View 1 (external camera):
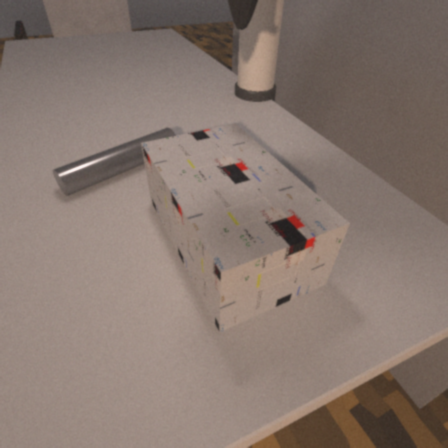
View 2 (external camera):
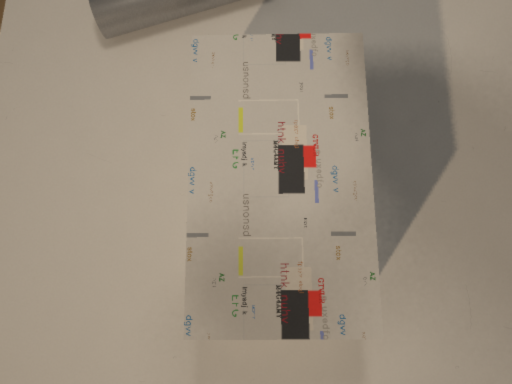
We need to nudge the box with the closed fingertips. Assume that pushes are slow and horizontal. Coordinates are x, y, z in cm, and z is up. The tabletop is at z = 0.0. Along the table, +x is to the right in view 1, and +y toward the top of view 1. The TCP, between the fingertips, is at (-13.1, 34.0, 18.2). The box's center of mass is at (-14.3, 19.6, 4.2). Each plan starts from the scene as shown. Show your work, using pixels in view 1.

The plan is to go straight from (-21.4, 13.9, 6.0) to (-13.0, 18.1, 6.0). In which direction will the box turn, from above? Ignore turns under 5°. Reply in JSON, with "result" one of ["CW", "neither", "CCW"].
Center of mass: (228, 210)
Path: (151, 235) to (242, 207)
Looking along the push, its line passes 2.0 cm right of the center of mass.
Pushing on the right turns it counterclockwise.
Answer: {"result": "CCW"}

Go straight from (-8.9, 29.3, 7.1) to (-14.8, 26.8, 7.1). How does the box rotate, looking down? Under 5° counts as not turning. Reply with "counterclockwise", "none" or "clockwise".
Center of mass: (228, 210)
Path: (272, 142) to (224, 152)
Looking along the push, its line passes 6.8 cm right of the center of mass.
Pushing on the right turns it counterclockwise.
Answer: counterclockwise

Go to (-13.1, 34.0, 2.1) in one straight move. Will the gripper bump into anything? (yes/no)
Path of the gripper's tip: (241, 28) to (235, 157)
Height above the table: 18.2 cm to 2.1 cm
After 15.6 cm, the body of the gripper hits the box at (231, 128).
Answer: yes

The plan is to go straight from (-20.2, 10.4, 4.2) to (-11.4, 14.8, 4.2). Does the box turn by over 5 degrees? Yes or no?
Center of mass: (228, 210)
Path: (160, 279) to (260, 243)
Looking along the push, its line passes 5.6 cm right of the center of mass.
Pushing on the right turns it counterclockwise.
Answer: Yes
